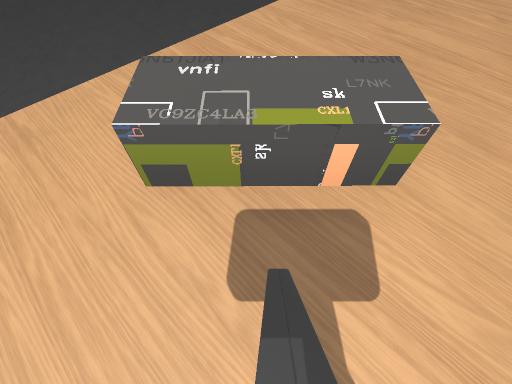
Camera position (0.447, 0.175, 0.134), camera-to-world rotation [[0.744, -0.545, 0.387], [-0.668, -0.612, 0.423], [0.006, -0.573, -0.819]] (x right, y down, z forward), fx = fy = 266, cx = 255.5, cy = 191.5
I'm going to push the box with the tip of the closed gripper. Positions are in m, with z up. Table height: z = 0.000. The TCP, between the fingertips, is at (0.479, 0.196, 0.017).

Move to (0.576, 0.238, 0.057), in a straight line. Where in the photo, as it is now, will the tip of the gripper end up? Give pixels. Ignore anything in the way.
(357, 68)

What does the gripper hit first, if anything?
The box

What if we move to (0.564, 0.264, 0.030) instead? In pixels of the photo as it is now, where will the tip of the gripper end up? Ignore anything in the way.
(299, 99)

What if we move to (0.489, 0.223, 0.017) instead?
(253, 220)

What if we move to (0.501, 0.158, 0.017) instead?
(380, 307)
